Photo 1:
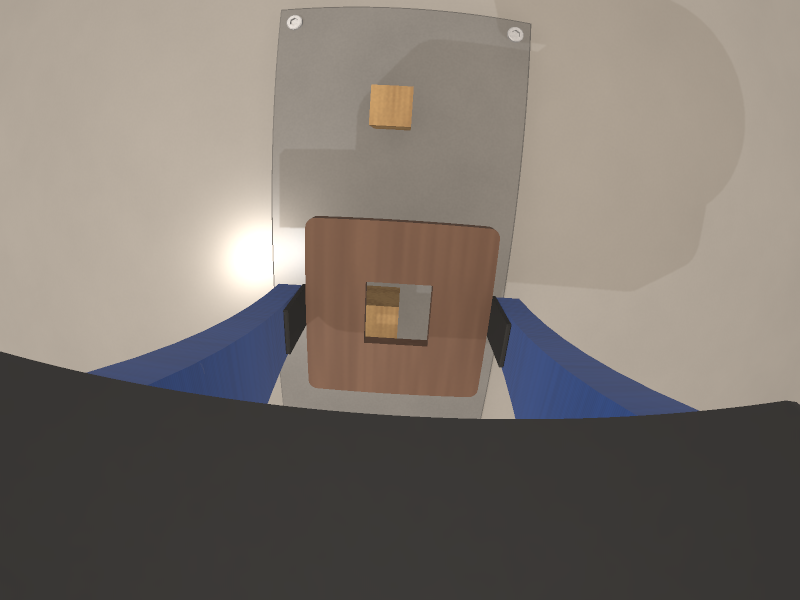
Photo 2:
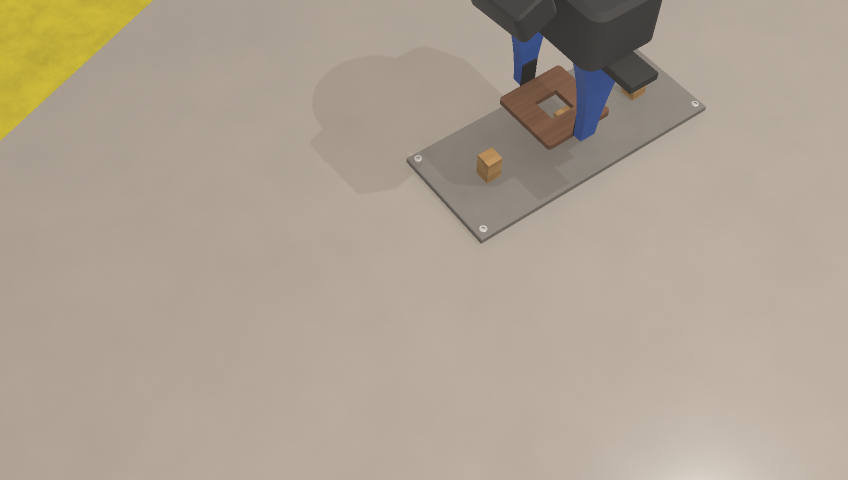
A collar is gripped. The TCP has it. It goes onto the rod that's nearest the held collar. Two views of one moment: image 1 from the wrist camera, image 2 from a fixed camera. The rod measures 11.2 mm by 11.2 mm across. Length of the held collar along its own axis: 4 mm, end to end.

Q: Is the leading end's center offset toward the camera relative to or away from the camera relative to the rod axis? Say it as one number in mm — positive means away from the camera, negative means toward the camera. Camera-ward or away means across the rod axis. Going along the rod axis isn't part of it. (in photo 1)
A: -6.9

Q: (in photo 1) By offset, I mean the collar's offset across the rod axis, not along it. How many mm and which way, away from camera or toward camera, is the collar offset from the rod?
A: 6.9 mm toward the camera.

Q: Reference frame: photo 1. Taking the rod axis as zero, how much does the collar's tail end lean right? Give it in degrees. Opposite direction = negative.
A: 0

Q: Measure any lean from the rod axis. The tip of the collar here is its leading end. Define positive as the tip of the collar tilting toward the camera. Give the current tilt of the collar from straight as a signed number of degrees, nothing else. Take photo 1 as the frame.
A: -2

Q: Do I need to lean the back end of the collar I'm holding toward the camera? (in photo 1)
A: No.
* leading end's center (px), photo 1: (397, 309)
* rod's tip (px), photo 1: (379, 323)
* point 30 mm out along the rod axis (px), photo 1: (370, 376)
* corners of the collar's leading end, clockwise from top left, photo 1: (309, 215), (497, 227), (474, 390), (311, 380)
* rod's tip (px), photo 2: (566, 114)
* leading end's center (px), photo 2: (553, 108)
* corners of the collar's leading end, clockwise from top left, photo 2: (498, 102), (558, 68), (609, 114), (548, 151)
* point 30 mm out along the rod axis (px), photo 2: (572, 81)
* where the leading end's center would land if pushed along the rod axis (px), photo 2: (553, 113)
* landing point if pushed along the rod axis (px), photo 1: (398, 303)
